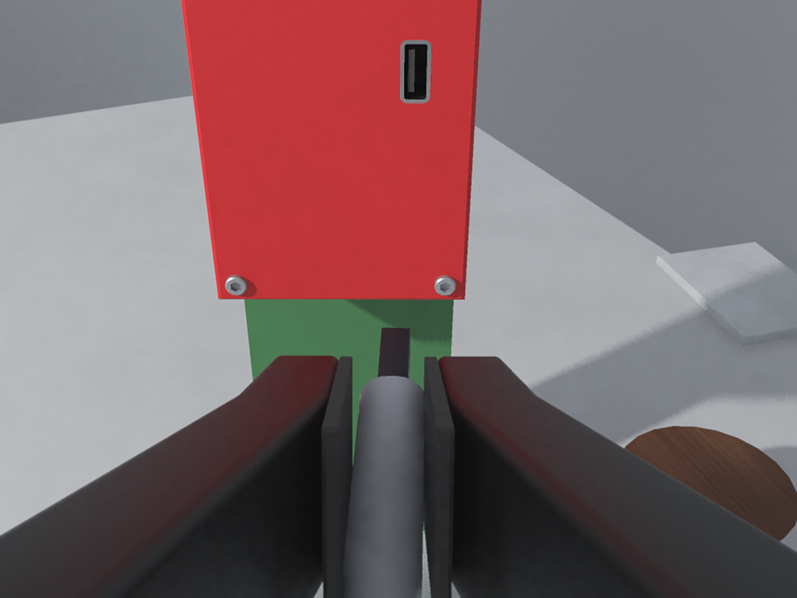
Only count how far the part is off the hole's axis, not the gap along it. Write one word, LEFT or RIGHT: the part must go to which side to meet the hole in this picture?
RIGHT
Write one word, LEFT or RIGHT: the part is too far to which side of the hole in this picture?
LEFT
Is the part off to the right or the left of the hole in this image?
The left
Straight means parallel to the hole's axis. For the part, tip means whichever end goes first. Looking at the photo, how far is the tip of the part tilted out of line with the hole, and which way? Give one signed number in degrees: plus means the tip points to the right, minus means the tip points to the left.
3°
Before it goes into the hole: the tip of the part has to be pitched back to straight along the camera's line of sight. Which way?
Away from the lens
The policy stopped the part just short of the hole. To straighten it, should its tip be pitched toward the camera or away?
Its tip should be pitched away from the camera.
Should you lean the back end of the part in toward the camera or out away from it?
toward
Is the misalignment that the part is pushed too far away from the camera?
Yes
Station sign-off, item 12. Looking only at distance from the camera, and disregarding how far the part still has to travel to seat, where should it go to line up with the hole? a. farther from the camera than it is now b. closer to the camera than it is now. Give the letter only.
b
